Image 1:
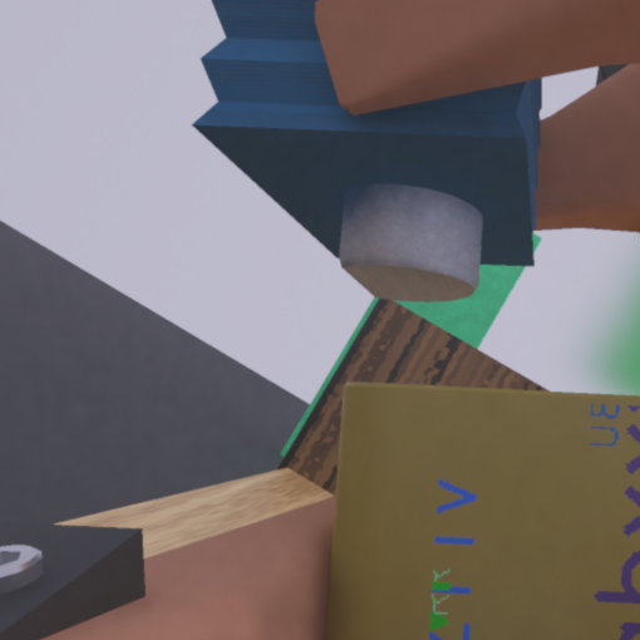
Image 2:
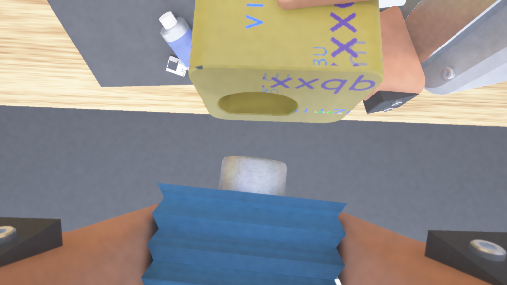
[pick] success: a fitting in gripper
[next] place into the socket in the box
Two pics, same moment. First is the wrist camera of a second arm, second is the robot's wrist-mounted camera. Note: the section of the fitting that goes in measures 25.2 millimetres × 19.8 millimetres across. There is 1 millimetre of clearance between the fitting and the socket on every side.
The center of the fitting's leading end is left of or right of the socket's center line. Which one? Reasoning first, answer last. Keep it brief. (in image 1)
Leading end at [401, 285], socket at [491, 392]
Gap along the axis ≈ 16.7 mm
Pushed straight in, it lands at [394, 387]
Its miss has a component of 97.5 px left
Scale that way ≈ 6.26 px/mm
Offset = 97.5 / 6.26 = 15.6 mm
Answer: left
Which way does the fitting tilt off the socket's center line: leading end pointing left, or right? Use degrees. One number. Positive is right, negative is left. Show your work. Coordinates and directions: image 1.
Leading end at [401, 285]
30 mm back along its center line: [414, 114]
If it were straight, that would be at [413, 108]
The difference has a component of 1.1 px right
At about 6.05 px/mm, that's 1.1 / 6.05 = 0.2 mm
Its tail end leans asin(0.2 / 30) = 0° that way
Answer: 0
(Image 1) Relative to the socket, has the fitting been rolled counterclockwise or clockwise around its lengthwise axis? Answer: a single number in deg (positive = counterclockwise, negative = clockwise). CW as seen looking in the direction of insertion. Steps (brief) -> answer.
Across its leading end, its midline runs from [344, 283] to [458, 288]
Matched to the socket, that would run from [343, 282] to [458, 288]
So it's rolled about 2° clockwise
Answer: -2
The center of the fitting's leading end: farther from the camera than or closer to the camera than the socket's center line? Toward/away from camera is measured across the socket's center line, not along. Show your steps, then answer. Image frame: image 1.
Image 1: leading end at [401, 285], socket at [491, 392]
Image 2: leading end at [254, 161], socket at [257, 107]
Let g be the gap along the axis, d the offset away from image 1's camera, and s the offset to the right in image 1
s ≈ -15.6 mm
In image 1 it looks 16.7 mm out along the axis: 1.0 g - 0.01 d = 16.7
In image 2 it looks -0.3 mm across the axis (right is positive): -0.99 d - 0.13 s = -0.3
Solving: g = 16.7 mm, d = 2.4 mm
Answer: farther
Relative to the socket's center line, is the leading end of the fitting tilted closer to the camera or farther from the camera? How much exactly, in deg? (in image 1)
closer, 4°
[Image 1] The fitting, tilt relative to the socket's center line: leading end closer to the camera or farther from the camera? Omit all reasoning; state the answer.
closer
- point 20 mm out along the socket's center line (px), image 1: [498, 270]
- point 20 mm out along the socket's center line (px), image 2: [255, 165]
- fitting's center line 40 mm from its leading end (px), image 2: [243, 271]
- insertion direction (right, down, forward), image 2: [0.04, -0.98, 0.20]
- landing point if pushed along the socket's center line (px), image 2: [256, 120]
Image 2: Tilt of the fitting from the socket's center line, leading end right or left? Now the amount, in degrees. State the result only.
right, 4°
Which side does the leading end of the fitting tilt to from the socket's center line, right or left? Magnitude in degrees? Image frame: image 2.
right, 4°
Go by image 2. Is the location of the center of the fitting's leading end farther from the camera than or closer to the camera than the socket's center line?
farther
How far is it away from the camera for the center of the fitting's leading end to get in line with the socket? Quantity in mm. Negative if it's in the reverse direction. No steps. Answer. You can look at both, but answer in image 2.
-15.8
